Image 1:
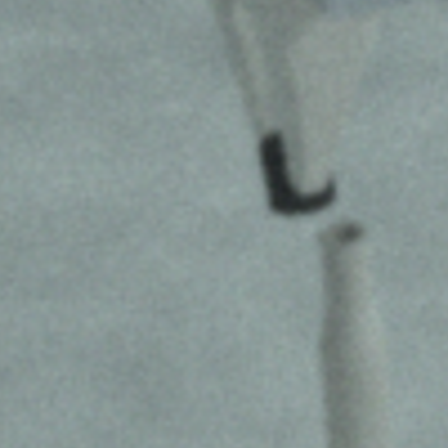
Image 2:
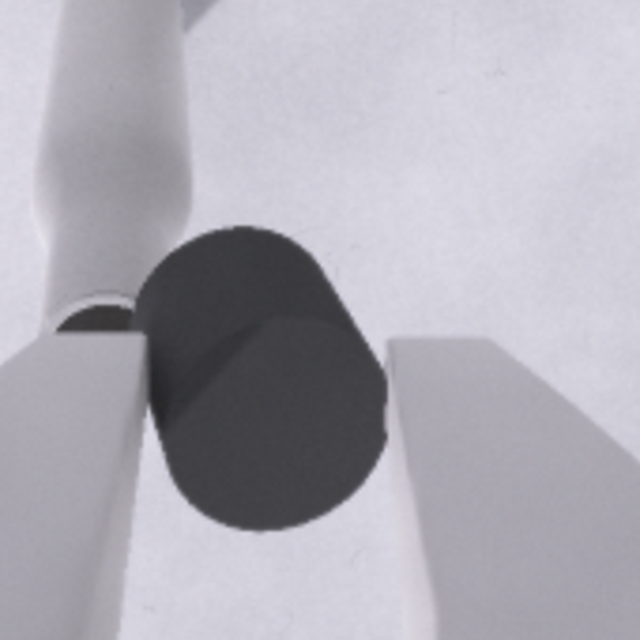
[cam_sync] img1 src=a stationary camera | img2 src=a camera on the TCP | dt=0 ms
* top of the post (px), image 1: [342, 233]
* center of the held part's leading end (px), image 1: [303, 202]
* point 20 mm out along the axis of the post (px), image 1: [336, 148]
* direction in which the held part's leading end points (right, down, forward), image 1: [0.14, 0.84, 0.53]
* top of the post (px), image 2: [105, 356]
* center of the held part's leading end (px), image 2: [232, 321]
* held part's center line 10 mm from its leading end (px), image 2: [263, 391]
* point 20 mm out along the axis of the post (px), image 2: [98, 525]
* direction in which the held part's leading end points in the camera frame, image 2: [-0.25, -0.22, 0.94]
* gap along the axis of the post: 4.3 mm
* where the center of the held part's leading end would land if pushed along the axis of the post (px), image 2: [229, 292]
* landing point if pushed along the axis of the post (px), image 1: [305, 220]
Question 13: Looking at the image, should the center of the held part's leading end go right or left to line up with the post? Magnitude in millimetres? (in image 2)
left, 9.1 mm
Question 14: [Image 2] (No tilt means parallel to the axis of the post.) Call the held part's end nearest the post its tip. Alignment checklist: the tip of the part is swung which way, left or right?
left
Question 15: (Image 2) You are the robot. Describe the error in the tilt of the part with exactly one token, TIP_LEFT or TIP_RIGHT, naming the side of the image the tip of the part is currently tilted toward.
TIP_LEFT
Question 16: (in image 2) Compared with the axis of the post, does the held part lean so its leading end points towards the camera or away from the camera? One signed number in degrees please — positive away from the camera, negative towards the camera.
2
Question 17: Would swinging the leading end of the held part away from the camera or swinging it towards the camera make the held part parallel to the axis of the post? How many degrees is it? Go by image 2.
towards, 2°
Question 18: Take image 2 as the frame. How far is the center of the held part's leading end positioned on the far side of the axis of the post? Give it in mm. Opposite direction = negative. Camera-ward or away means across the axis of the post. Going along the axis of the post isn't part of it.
-4.7
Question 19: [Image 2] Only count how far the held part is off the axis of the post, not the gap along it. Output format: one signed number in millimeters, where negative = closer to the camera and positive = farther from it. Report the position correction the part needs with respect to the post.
4.7
